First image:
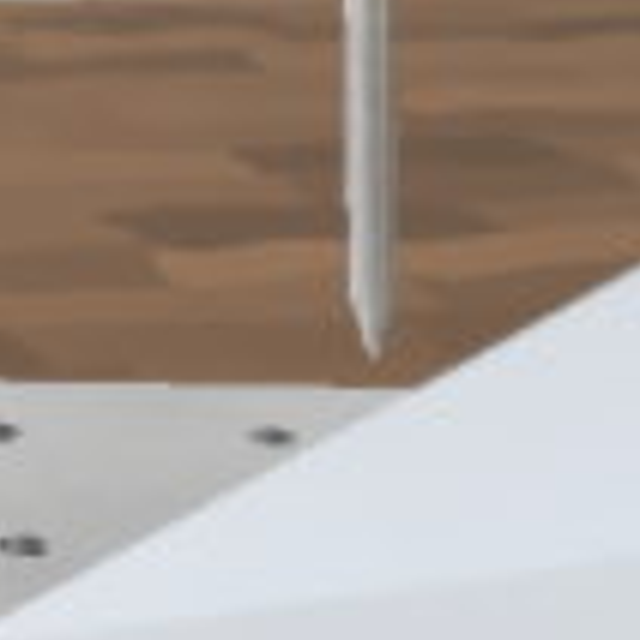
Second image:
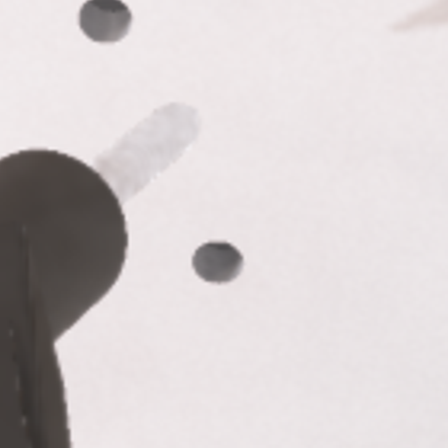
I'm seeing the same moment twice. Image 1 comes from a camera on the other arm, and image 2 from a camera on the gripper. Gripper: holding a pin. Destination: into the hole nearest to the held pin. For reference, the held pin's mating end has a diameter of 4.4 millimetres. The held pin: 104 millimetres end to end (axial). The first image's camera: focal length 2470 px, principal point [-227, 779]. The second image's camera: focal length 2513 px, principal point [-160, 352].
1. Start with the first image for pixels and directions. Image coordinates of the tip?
[374, 359]
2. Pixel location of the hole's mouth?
[274, 437]
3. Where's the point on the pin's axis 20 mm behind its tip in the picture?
[371, 153]
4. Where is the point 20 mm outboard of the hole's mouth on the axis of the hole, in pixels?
[299, 250]
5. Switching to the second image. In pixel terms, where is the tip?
[195, 111]
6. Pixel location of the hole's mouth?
[105, 19]
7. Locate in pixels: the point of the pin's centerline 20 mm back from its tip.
[129, 164]
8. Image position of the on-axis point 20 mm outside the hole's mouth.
[80, 131]
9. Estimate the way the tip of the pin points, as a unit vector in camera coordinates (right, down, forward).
[0.39, -0.30, 0.87]
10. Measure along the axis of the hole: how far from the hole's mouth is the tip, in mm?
11 mm
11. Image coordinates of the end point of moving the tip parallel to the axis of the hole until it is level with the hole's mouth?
[204, 50]
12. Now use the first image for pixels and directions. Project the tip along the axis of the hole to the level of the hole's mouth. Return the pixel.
[358, 461]
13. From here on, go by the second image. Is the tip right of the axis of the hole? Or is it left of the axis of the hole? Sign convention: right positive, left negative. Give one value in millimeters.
10
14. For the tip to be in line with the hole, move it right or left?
Left
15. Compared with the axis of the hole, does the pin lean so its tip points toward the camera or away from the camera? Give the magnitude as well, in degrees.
15° away
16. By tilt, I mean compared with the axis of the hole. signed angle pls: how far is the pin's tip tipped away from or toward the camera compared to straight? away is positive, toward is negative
+15°
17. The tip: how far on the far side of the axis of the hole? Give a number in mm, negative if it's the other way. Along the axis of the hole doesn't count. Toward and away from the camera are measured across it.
1
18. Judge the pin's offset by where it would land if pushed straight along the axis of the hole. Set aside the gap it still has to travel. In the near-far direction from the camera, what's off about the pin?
It's too far from the camera.
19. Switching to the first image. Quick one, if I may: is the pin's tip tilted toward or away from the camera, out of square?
Toward
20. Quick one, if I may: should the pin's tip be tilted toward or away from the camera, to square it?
Away
